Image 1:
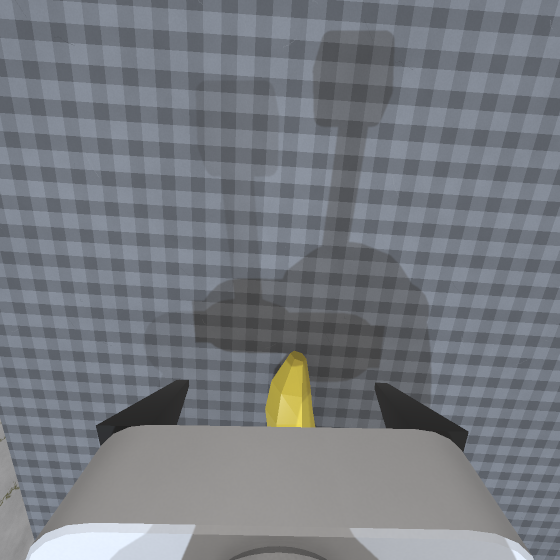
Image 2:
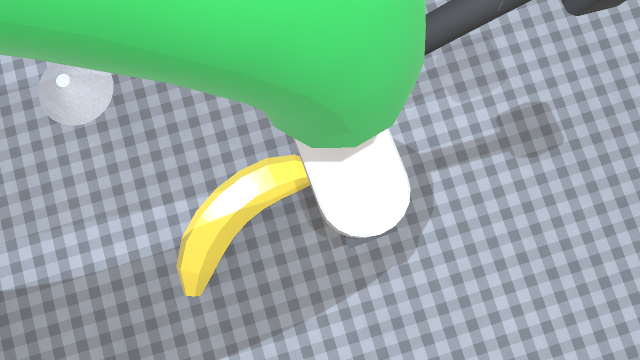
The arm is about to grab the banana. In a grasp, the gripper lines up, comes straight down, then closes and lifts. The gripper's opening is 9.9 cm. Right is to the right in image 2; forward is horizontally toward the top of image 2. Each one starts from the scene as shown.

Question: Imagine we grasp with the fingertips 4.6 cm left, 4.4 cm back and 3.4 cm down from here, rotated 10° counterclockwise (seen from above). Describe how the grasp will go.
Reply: It's held firmly, and lifts cleanly.

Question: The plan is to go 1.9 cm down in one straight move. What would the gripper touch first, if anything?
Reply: Nothing

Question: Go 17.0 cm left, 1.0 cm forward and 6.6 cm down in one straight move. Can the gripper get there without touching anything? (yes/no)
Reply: no

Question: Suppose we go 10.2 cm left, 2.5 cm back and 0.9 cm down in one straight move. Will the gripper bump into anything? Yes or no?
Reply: No
